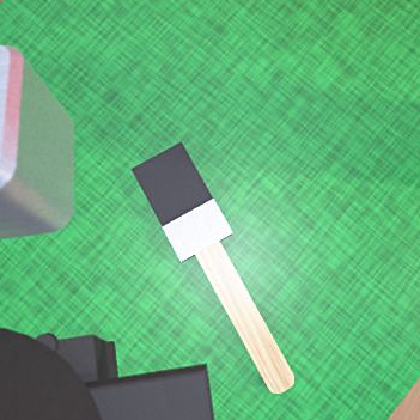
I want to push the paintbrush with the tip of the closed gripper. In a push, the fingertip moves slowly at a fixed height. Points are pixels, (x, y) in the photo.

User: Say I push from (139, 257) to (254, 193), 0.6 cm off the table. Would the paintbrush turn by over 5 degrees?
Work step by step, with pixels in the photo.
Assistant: In the photo, it goes mostly right.
The center of mass is at (208, 249).
The push's line passes above the center of mass.
Pushing right, above the center of mass, turns it clockwise.
Answer: Yes.
